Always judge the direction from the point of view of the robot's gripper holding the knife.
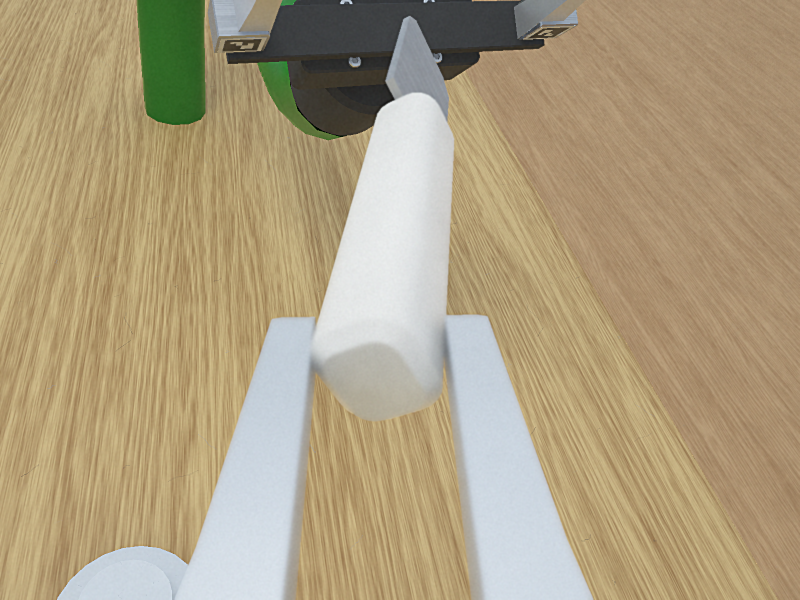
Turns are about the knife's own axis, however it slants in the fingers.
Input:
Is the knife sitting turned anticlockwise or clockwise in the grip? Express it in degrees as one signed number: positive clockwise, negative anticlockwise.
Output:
-28
